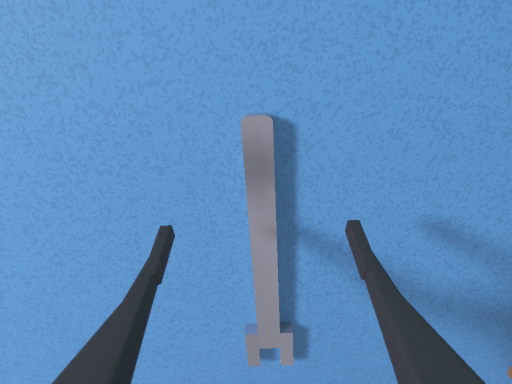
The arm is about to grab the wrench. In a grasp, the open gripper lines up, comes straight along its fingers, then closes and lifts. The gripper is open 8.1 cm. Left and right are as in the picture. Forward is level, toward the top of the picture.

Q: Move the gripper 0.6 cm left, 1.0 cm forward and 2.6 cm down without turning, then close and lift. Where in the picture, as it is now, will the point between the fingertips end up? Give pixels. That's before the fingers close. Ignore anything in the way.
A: (247, 186)

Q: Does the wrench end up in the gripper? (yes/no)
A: no

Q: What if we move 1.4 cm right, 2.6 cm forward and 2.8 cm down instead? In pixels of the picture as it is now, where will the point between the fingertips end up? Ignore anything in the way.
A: (286, 155)

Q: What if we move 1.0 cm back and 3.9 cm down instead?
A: (258, 207)
